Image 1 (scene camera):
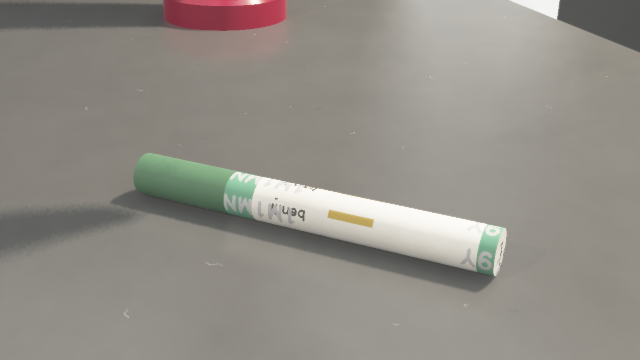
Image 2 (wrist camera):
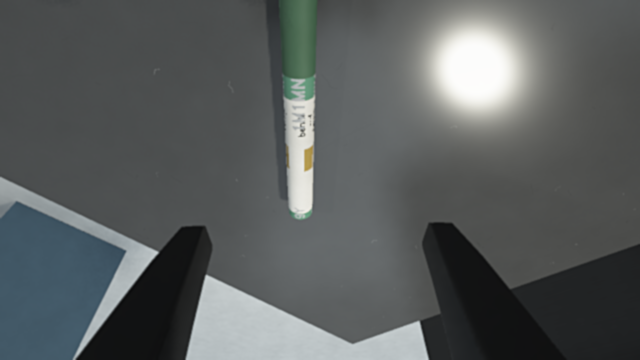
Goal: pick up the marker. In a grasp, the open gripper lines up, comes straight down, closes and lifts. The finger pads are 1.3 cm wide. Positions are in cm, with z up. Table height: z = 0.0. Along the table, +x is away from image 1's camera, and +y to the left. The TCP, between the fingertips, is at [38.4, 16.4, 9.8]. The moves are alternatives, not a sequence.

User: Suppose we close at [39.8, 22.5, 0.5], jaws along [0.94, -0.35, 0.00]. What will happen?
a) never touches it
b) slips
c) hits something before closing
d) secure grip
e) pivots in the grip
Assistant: a

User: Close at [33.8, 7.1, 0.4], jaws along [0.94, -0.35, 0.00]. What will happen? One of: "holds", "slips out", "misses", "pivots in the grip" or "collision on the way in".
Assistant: misses

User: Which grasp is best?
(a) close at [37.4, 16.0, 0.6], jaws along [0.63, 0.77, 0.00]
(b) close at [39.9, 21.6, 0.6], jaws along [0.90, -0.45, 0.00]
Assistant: (b)

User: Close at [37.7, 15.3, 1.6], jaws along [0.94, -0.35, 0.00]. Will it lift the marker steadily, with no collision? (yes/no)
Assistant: no

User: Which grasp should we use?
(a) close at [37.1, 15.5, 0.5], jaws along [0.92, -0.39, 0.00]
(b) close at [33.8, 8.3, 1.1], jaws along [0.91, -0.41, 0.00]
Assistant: (a)

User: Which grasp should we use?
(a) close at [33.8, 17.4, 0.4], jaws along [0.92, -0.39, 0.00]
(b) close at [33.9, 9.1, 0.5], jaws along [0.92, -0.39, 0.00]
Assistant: (b)

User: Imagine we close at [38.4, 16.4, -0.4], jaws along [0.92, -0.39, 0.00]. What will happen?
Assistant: A finger hits the table on the way in.

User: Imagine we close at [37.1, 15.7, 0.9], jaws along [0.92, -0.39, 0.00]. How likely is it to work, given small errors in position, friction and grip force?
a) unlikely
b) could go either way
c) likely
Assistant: b
